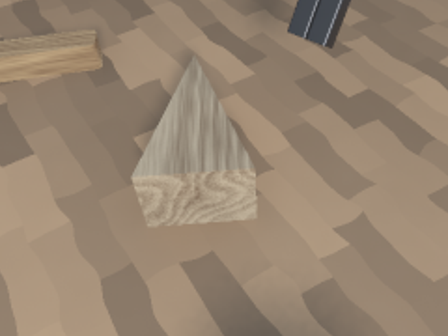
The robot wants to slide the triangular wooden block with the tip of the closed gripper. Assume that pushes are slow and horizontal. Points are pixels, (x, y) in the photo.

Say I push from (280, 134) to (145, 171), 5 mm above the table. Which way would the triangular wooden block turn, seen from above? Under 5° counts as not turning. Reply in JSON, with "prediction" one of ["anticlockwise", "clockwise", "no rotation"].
{"prediction": "anticlockwise"}
